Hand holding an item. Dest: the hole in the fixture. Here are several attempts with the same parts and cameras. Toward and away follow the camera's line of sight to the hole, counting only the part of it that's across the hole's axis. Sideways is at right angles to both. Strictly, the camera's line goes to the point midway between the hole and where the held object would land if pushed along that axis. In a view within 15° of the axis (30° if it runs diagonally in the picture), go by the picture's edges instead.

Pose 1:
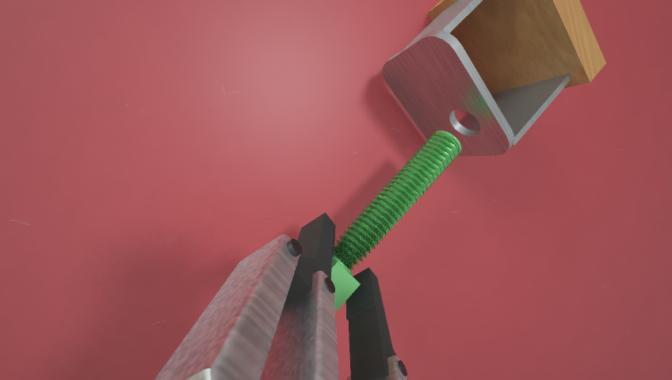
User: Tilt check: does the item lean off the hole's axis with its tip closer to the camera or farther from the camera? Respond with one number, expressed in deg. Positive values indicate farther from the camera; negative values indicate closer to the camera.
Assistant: 0

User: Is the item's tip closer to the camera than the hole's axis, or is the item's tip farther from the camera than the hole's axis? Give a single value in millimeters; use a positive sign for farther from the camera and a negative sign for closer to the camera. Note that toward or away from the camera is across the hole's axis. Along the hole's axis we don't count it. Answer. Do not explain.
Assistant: 0.2

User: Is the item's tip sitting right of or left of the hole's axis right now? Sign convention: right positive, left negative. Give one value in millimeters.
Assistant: 0.3

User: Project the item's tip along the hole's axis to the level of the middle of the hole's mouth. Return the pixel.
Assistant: [464, 123]

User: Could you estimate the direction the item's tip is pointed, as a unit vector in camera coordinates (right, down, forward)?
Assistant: [0.68, -0.71, 0.17]

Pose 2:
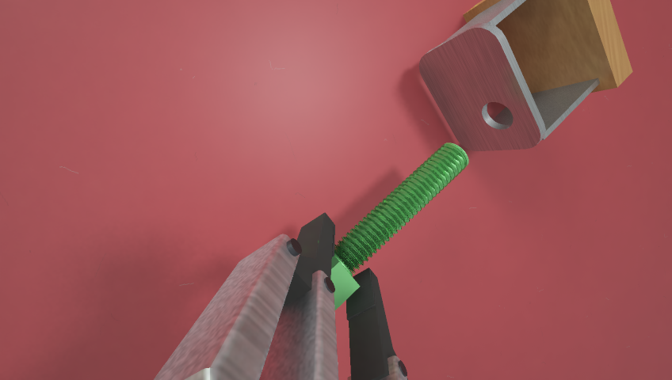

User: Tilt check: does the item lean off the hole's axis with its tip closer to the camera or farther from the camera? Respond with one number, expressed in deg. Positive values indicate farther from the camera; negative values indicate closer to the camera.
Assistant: 0

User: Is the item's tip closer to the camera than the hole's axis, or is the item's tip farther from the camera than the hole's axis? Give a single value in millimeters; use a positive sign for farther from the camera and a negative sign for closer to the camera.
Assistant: 0.0

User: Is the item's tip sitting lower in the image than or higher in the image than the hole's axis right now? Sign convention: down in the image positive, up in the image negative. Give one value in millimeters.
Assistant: 0.0

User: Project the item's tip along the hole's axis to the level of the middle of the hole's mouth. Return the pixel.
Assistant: [496, 116]

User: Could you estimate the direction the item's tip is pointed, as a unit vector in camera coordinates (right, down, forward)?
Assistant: [0.74, -0.64, 0.20]
